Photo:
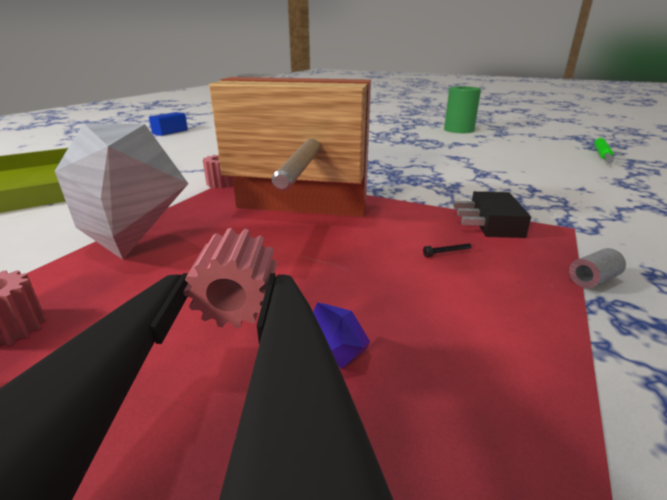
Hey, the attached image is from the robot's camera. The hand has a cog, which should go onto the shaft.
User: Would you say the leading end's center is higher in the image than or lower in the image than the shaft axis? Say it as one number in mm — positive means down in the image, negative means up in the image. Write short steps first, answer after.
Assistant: Leading end at [240, 261], shaft at [281, 181]
Gap along the axis ≈ 45.5 mm
Pushed straight on, it lands at [281, 206]
Its miss has a component of 25.3 px down in the image
Scale that way ≈ 2.3 px/mm
Offset = 25.3 / 2.3 = 11.0 mm
Answer: 11.0
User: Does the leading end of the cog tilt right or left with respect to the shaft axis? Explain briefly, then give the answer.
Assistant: Leading end at [240, 261]
10 mm back along its center line: [233, 278]
If it were straight, that would be at [227, 277]
The difference has a component of 5.5 px right
At about 3.21 px/mm, that's 5.5 / 3.21 = 1.7 mm
Its tail end leans asin(1.7 / 10) = 10° that way, so its leading end points left
Answer: Left
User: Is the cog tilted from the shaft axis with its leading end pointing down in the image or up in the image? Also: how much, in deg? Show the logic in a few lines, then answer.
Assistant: Leading end at [240, 261]
10 mm back along its center line: [233, 278]
If it were straight, that would be at [227, 277]
The difference has a component of 0.0 px down in the image
At about 2.88 px/mm, that's 0.0 / 2.88 = 0.0 mm
Its tail end leans asin(0.0 / 10) = 0° that way
Answer: 0°
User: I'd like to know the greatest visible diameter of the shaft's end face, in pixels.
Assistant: 15 px
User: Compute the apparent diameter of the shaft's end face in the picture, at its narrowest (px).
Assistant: 13 px
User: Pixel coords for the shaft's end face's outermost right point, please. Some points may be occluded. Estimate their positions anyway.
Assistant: [288, 182]
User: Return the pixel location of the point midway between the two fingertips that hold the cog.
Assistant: [230, 281]
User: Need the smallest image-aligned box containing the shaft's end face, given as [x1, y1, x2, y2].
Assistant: [273, 174, 288, 188]
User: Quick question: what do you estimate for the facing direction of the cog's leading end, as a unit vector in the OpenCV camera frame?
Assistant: [0.00, -0.47, 0.88]
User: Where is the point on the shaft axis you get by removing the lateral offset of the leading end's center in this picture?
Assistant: [238, 230]
